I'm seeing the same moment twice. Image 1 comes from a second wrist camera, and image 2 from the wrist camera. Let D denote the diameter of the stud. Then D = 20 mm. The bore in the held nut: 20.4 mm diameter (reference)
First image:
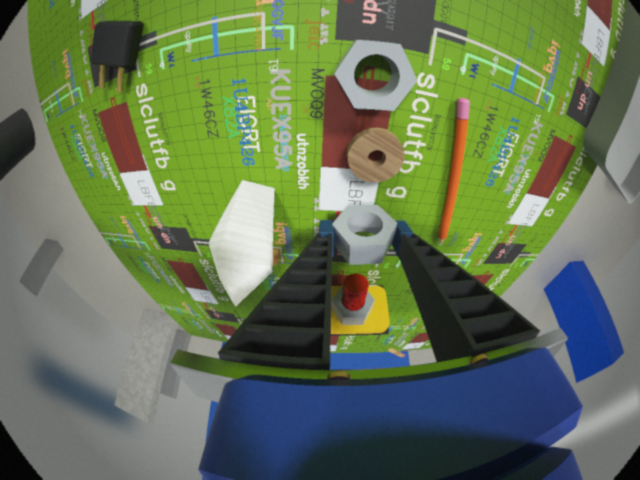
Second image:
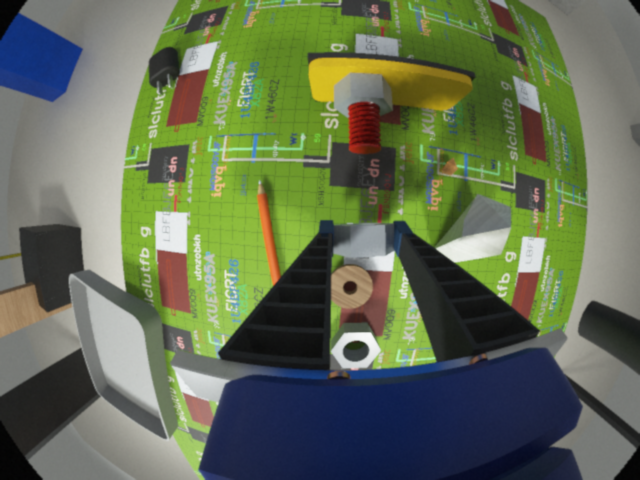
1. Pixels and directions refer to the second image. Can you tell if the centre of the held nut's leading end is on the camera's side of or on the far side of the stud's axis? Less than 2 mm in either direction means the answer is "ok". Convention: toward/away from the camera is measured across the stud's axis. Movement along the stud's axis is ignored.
ok
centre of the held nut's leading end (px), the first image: (363, 243)
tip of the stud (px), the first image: (356, 283)
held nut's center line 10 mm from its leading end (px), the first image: (364, 232)
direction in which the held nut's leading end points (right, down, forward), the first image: [0.05, 0.69, 0.72]
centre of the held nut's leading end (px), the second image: (363, 223)
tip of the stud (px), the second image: (365, 150)
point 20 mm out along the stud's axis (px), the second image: (365, 182)
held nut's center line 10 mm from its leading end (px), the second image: (364, 240)
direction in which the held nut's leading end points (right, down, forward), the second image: [-0.03, -1.00, -0.06]
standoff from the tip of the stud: 44 mm
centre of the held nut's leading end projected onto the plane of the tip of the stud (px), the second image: (363, 150)
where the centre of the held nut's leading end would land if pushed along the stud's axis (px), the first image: (357, 282)
